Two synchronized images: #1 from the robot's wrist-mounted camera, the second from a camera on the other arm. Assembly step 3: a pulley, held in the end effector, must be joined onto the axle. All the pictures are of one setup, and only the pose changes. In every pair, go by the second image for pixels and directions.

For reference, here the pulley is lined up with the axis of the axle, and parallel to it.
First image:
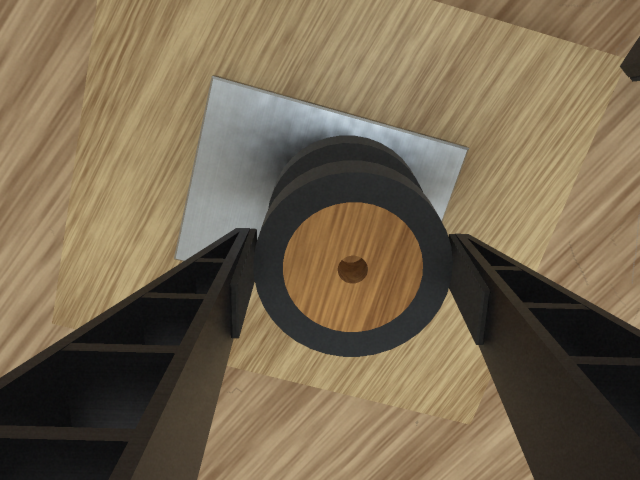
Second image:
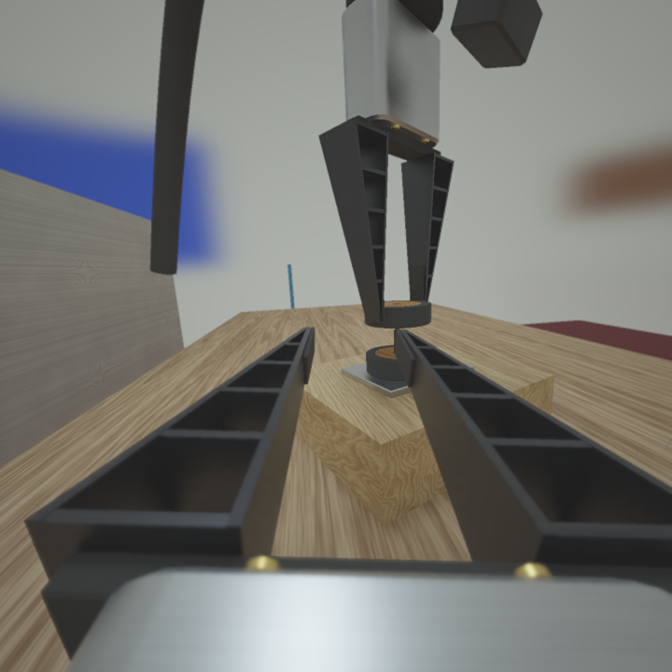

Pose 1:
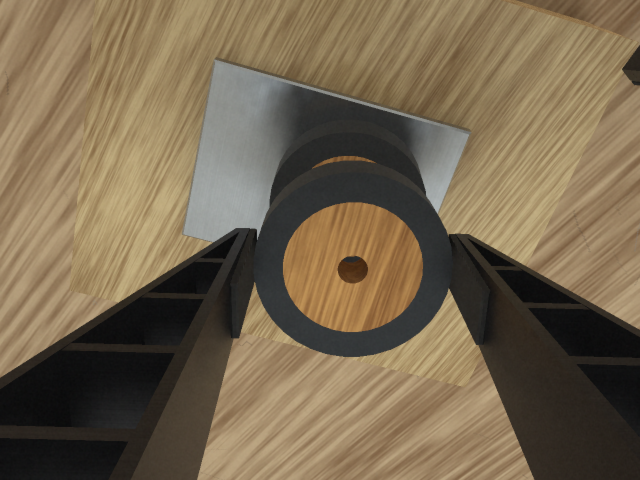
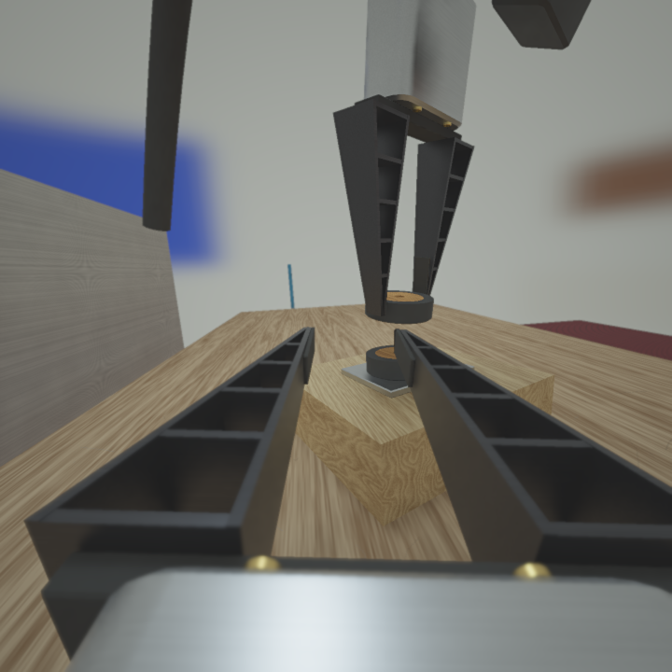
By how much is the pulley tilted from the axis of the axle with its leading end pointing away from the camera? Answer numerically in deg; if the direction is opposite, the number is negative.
+6.0

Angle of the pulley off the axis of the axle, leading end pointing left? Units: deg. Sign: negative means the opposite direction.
+5.4
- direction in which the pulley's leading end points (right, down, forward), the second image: [-0.02, 0.95, 0.31]

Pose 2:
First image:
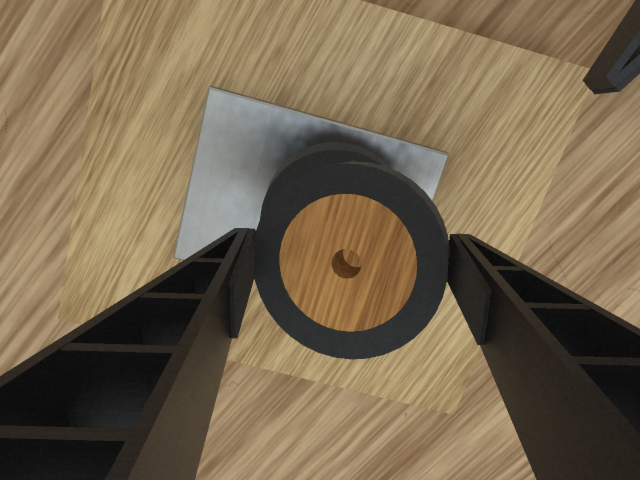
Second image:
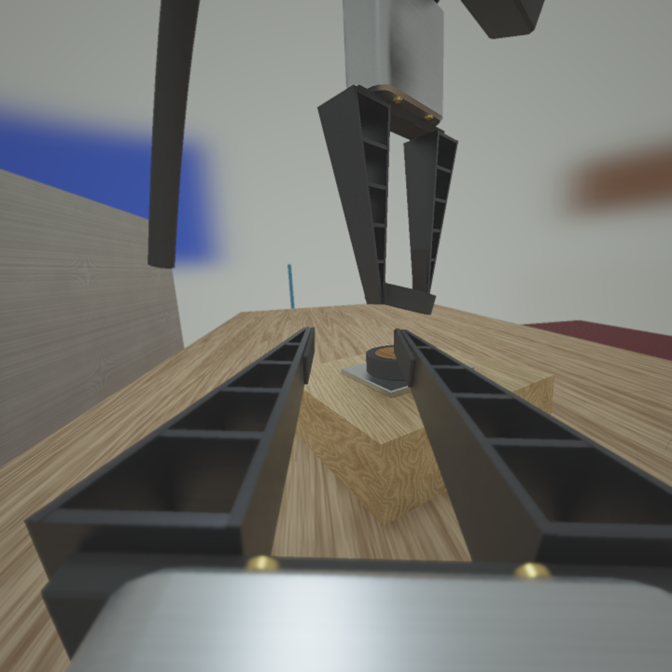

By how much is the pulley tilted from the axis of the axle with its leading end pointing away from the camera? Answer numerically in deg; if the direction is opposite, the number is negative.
-5.9

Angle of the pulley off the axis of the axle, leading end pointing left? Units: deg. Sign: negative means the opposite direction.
+15.7
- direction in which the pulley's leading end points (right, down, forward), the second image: [-0.23, 0.96, 0.14]
